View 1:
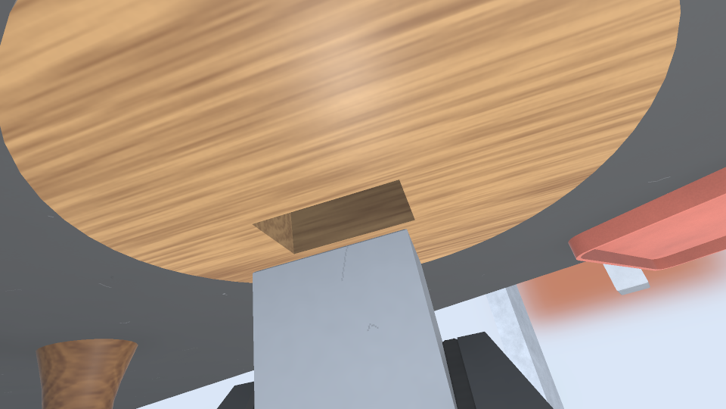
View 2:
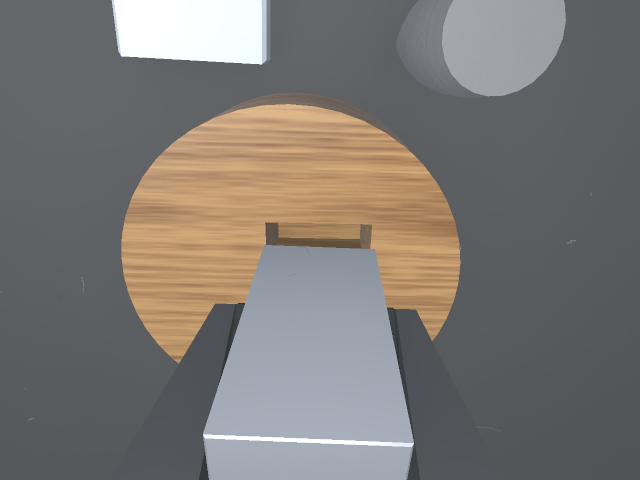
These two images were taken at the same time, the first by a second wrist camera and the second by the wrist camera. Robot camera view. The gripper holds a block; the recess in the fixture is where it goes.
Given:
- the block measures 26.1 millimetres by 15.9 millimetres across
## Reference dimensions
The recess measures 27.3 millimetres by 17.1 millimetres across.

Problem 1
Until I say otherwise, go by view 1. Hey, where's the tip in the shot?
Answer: (342, 266)

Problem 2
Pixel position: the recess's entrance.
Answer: (339, 221)

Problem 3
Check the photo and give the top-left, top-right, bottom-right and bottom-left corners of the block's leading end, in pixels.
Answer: (252, 271), (406, 227), (420, 262), (294, 296)

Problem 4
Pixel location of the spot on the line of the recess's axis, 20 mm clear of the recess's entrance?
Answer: (356, 328)

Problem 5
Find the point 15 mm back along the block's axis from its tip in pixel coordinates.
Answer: (356, 356)

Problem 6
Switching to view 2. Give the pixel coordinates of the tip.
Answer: (318, 275)

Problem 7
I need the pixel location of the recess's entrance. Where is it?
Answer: (318, 253)

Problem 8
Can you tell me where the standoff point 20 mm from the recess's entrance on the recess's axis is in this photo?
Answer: (316, 293)

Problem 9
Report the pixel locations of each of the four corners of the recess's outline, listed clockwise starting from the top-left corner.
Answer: (265, 222), (372, 224), (367, 282), (267, 280)

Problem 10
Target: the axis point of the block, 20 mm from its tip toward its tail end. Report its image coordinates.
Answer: (315, 327)

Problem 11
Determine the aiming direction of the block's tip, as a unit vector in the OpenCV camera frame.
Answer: [0.02, -0.44, 0.90]

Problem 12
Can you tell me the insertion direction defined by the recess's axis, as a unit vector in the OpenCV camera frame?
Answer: [0.01, -0.40, 0.92]

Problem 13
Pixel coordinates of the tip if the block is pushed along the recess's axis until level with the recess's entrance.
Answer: (319, 258)

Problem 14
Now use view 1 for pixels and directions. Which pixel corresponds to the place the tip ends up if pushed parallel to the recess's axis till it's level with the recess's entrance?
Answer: (335, 219)

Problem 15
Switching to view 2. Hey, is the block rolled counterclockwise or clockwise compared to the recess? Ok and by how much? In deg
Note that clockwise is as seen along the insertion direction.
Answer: Clockwise, 0.8°

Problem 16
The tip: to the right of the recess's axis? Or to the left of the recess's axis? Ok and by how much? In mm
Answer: Right, 0.3 mm

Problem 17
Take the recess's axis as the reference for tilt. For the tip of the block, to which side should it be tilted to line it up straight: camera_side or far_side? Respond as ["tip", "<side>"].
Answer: ["tip", "far_side"]

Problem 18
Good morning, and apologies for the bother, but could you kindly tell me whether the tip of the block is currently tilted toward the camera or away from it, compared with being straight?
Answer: Toward

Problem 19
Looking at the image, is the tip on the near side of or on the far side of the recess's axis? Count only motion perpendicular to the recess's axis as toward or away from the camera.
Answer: Far side

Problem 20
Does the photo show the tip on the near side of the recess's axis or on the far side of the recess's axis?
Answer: Far side

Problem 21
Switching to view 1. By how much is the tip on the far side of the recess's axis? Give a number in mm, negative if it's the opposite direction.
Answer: -1.2

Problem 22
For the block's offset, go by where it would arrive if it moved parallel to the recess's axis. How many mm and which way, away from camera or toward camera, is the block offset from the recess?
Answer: 1.2 mm toward the camera.
